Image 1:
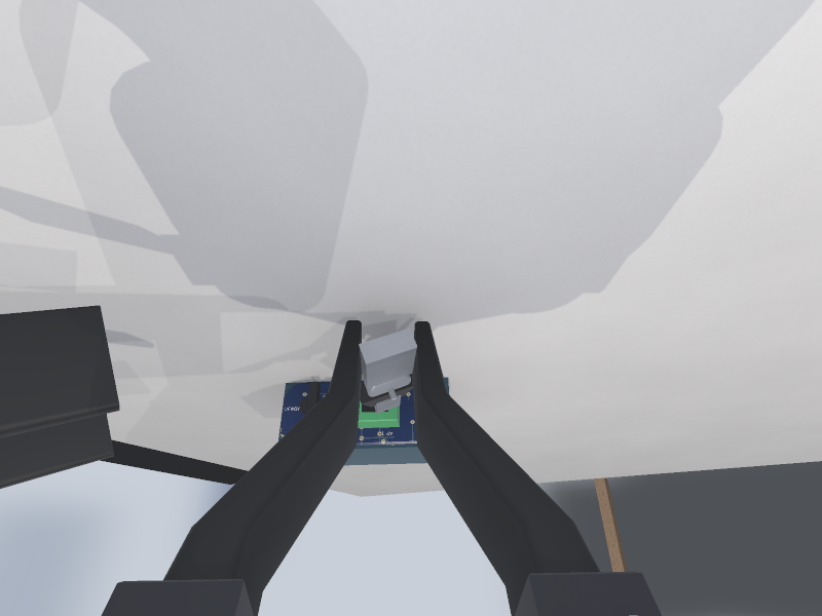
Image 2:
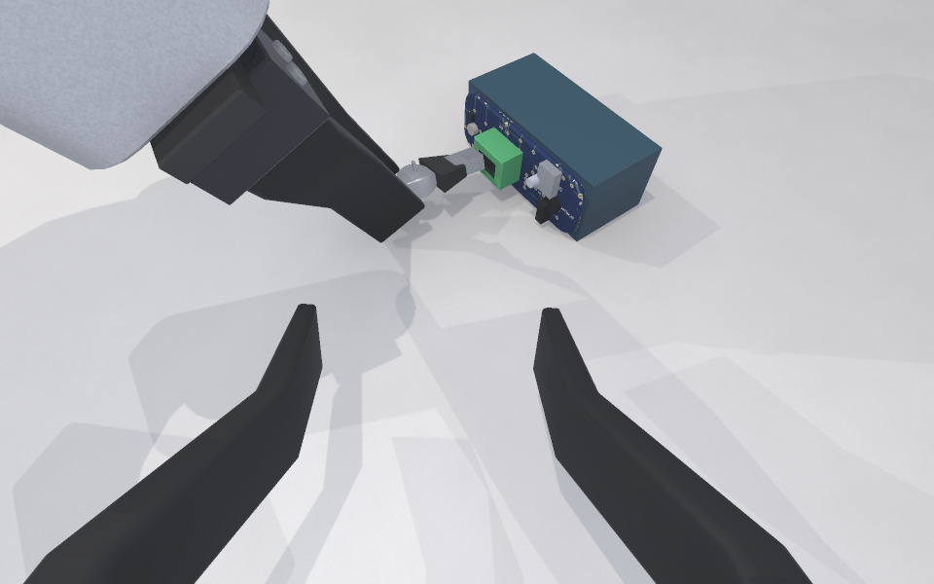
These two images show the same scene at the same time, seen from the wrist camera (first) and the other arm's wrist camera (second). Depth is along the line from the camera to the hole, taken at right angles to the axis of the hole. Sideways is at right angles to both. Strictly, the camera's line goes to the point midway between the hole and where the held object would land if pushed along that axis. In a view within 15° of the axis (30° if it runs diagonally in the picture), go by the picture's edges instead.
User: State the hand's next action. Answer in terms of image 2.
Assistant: Tilt the held part's back end 5° down in the image and 4° towards the camera, pivoting on its leading end. Roll it 20° clockwise, as seen from its back end. Move the held part 3.2 mm down in the image and 2.2 mm towards the camera. Then guide it straight in.
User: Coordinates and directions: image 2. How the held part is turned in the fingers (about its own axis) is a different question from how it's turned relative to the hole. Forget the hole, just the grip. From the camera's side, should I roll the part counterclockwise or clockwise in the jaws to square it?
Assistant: clockwise
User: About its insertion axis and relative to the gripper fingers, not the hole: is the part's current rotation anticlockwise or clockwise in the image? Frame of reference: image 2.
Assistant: anticlockwise
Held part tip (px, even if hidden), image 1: (385, 403)
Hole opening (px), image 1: (375, 403)
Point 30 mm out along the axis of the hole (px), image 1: (362, 372)
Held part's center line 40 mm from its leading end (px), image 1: (387, 358)
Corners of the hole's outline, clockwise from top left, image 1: (362, 395), (388, 394), (388, 411), (361, 412)
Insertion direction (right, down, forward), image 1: [0.06, 0.49, 0.87]
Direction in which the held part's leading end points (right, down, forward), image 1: [-0.06, 0.49, 0.87]
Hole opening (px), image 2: (486, 163)
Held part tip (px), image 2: (478, 157)
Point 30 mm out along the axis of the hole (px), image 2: (414, 200)
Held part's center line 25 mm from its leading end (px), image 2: (414, 181)
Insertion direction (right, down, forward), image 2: [0.81, -0.48, 0.34]
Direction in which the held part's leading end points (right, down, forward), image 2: [0.88, -0.39, 0.28]
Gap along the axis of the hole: 0.7 mm
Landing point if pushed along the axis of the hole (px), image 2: (479, 156)
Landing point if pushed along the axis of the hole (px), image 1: (386, 403)
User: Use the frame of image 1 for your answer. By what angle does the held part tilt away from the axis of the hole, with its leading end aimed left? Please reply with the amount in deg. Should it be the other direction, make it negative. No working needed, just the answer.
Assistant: 6
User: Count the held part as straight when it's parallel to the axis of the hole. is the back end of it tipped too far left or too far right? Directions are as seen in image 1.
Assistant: right
